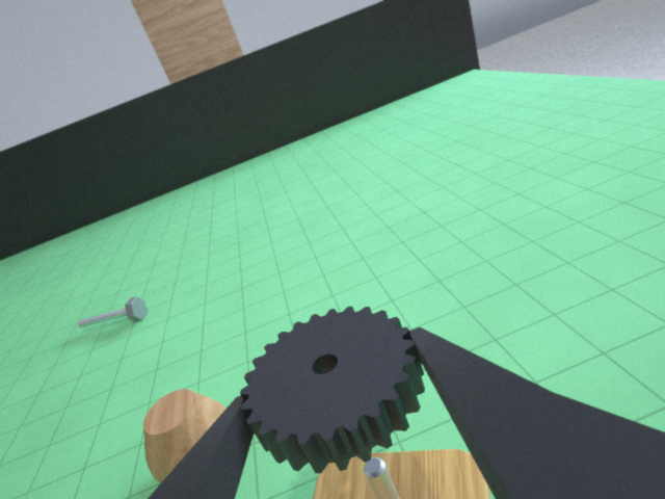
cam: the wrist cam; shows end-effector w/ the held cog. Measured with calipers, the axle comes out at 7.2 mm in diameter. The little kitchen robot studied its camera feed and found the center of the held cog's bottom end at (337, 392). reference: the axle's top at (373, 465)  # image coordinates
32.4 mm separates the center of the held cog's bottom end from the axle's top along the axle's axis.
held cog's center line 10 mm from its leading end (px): (326, 367)
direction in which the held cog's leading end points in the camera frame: [0.32, 0.83, 0.46]
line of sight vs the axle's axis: 37.7 degrees
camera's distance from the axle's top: 15.6 cm
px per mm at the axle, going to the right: 3.2
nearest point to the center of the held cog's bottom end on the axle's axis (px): (341, 395)
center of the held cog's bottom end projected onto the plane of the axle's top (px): (369, 461)
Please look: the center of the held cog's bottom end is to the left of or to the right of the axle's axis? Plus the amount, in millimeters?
0.7 mm left
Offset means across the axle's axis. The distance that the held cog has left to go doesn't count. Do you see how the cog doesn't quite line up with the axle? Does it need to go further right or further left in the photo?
It needs to go further right.
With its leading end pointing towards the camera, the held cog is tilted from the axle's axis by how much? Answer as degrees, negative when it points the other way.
0.0
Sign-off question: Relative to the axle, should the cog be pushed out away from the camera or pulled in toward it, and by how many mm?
In toward the camera, 1.9 mm
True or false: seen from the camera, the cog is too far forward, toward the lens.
False
